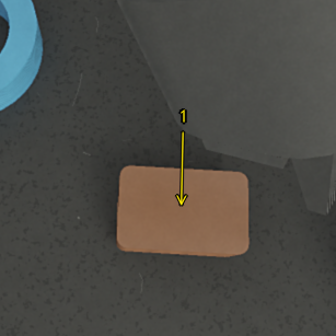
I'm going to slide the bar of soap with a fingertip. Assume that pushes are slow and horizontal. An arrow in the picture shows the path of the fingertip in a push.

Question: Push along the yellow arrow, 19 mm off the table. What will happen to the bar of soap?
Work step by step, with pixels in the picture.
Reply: The push goes from (182, 132) to (181, 204).
In the picture, it goes mostly down.
The center of mass is at (179, 212).
The push's line passes through the center of mass.
Pushing down, through the center of mass, slides it with almost no turn.
Answer: It slides along with almost no turn.
